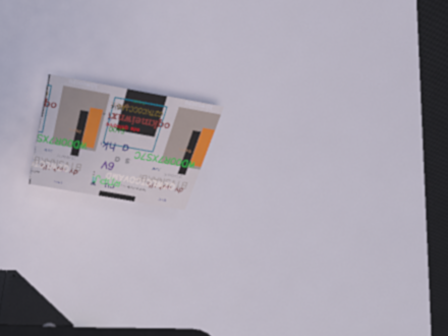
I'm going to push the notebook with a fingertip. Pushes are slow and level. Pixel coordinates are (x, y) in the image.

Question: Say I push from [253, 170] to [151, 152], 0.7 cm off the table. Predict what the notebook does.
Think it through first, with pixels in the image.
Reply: In the image, it goes mostly left.
The center of mass is at [120, 145].
The push's line passes through the center of mass.
Pushing left, through the center of mass, slides it with almost no turn.
Answer: It slides along with almost no turn.
